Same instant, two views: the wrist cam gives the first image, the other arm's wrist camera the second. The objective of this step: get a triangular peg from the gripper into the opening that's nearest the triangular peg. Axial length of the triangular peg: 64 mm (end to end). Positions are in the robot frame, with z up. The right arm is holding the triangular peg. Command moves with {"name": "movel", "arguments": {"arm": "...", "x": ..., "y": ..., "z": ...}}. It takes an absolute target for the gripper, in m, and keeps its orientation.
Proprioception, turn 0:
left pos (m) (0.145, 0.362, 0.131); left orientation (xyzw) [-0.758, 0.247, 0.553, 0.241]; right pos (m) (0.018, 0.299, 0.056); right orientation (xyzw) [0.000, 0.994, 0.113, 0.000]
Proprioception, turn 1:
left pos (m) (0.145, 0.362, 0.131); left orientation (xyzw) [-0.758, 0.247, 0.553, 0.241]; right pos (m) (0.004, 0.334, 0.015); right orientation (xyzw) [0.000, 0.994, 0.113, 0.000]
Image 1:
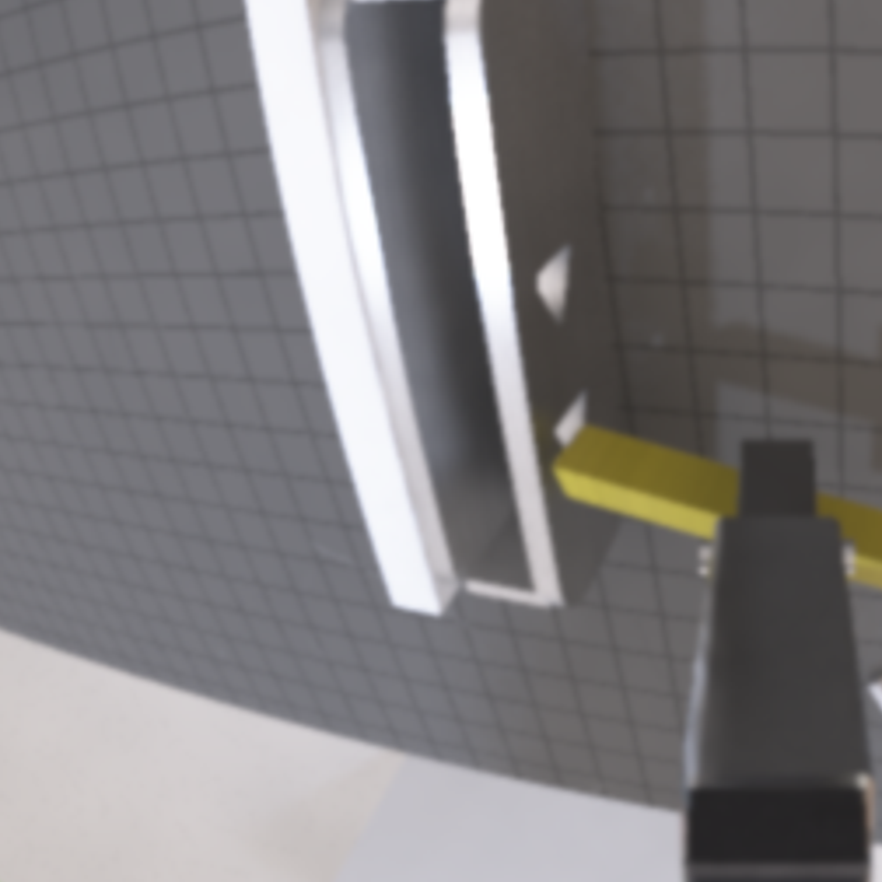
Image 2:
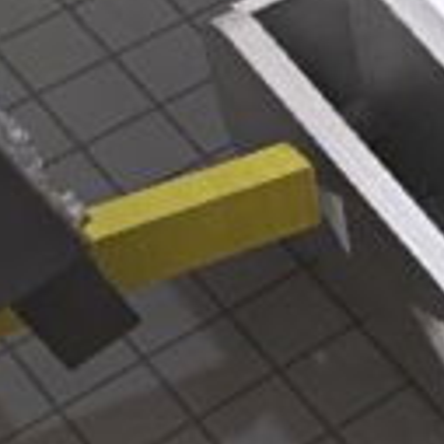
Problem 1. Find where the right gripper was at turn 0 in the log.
(0.018, 0.299, 0.056)

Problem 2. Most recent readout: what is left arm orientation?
[-0.758, 0.247, 0.553, 0.241]
